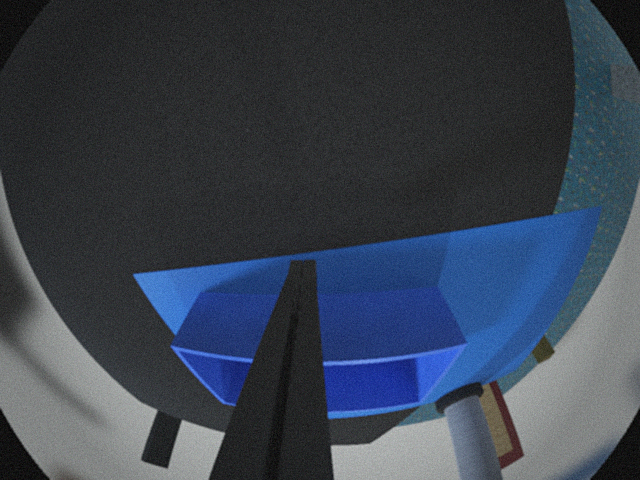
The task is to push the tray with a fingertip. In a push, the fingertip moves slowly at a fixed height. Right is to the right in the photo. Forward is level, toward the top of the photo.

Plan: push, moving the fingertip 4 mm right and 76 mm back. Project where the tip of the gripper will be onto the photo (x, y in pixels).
[314, 360]

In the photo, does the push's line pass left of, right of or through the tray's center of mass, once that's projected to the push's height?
Through it

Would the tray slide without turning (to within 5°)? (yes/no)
yes

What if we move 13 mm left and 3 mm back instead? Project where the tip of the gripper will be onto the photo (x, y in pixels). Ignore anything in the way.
[276, 277]

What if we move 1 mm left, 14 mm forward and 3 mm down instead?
[300, 243]

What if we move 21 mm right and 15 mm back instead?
[349, 297]

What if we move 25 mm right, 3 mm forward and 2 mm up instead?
[361, 271]

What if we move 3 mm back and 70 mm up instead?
[287, 443]
